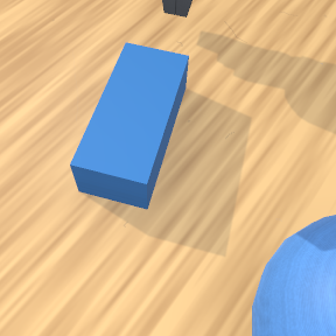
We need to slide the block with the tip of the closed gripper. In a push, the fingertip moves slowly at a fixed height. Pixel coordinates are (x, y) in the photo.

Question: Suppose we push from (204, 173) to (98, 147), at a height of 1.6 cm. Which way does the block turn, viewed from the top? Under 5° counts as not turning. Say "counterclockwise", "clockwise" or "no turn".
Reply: clockwise
